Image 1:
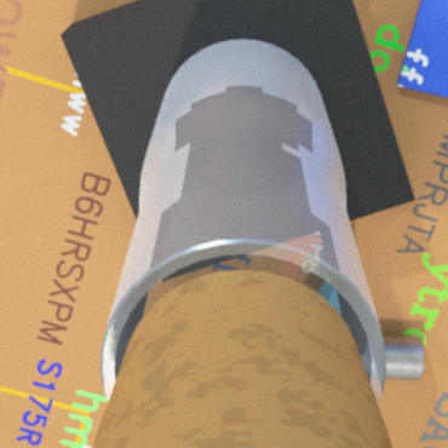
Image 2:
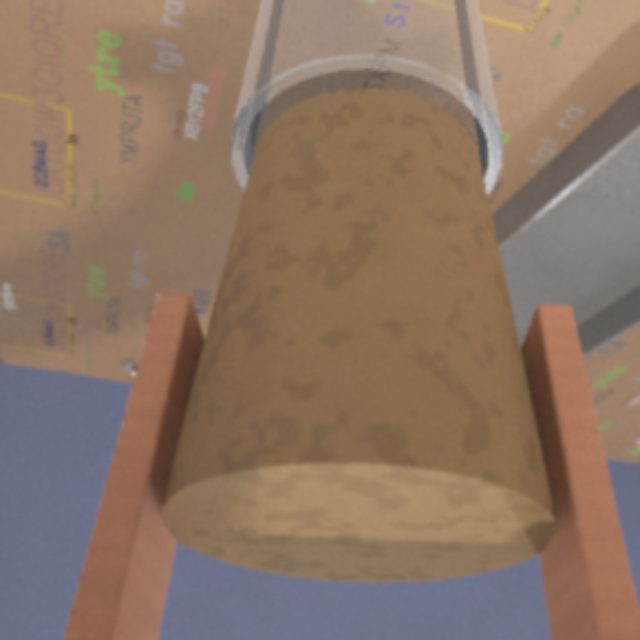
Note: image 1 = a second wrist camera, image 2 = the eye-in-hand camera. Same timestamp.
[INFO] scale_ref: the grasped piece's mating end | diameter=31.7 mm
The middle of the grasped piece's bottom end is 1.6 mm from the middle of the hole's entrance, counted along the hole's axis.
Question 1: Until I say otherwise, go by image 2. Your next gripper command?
It's lined up and straight, so guide it straight in.
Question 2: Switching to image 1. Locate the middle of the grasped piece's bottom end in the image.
x=242, y=378
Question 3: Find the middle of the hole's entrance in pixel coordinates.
x=243, y=372
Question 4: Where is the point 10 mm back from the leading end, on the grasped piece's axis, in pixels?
x=242, y=425
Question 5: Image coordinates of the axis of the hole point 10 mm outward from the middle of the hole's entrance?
x=243, y=418
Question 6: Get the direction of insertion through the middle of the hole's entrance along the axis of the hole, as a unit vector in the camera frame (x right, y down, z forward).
[0.00, -0.31, 0.95]
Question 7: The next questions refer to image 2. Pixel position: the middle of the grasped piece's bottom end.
x=366, y=174
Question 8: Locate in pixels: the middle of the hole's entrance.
x=365, y=165
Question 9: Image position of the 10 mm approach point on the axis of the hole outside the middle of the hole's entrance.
x=364, y=225
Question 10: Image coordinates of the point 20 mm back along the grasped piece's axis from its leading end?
x=362, y=309
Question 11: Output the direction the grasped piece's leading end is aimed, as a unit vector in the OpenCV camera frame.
[0.03, -0.72, 0.70]
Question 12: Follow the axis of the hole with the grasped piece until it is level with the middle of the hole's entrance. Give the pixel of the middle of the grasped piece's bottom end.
x=366, y=165
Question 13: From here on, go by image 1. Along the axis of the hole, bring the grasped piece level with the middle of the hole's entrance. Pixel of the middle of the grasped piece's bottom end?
x=242, y=371
